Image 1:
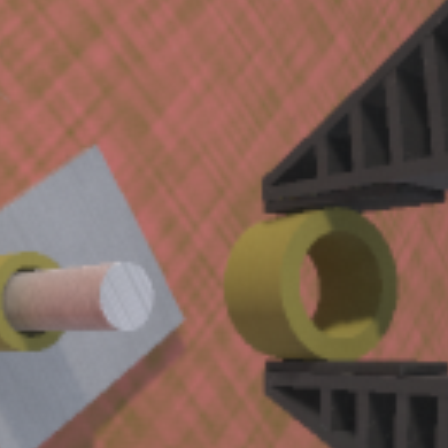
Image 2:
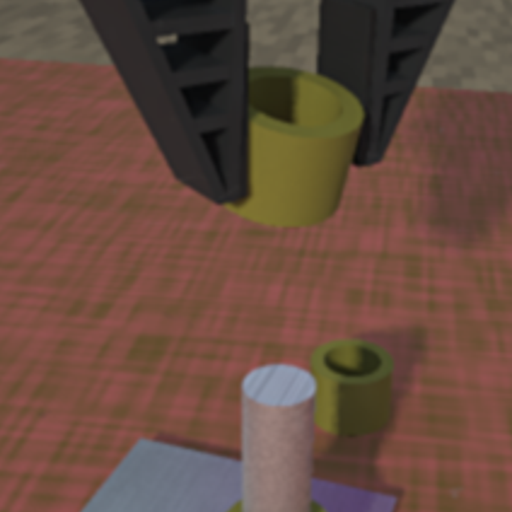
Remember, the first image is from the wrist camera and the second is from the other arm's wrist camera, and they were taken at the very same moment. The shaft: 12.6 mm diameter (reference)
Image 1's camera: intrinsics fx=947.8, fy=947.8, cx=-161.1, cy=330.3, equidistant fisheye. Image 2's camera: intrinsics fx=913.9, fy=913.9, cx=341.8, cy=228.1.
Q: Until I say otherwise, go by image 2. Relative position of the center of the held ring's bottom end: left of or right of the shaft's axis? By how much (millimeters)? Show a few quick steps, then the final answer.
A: Leading end at (274, 188), shaft at (279, 384)
Gap along the axis ≈ 36.0 mm
Pushed straight on, it lands at (271, 379)
Its miss has a component of 7.9 px left
Scale that way ≈ 5.75 px/mm
Offset = 7.9 / 5.75 = 1.4 mm
Answer: Left, 1.4 mm
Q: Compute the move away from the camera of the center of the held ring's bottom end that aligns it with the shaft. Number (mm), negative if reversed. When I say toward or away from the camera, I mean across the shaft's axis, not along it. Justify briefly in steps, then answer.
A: Image 2: leading end at (274, 188), shaft at (279, 384)
Image 1: leading end at (280, 287), shaft at (127, 296)
Let g be the gap along the axis, d the offset away from image 2's camera, and s the offset to the right in image 2
s ≈ -1.4 mm
In image 2 it looks 30.7 mm out along the axis: 0.83 g + 0.56 d = 30.7
In image 1 it looks 0.0 mm across the axis (down is positive): 0.66 d + 0.75 s = 0.0
Solving: g = 35.9 mm, d = 1.6 mm
Answer: -1.6
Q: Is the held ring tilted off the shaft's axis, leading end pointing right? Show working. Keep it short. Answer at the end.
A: Leading end at (274, 188)
10 mm back along its center line: (286, 134)
If it were straight, that would be at (275, 128)
The difference has a component of 10.8 px right
At about 6.54 px/mm, that's 10.8 / 6.54 = 1.7 mm
Its tail end leans asin(1.7 / 10) = 10° that way, so its leading end points left
Answer: No
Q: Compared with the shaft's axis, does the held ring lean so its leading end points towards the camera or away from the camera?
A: Away
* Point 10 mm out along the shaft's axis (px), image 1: (162, 294)
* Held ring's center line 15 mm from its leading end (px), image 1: (337, 284)
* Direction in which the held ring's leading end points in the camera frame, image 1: [-0.12, -0.01, 0.99]
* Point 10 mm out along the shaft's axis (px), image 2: (280, 335)
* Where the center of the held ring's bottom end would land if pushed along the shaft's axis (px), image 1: (135, 295)
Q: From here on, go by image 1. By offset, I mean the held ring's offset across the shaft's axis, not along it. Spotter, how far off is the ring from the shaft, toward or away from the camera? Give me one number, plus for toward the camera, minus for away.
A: -2.1 mm
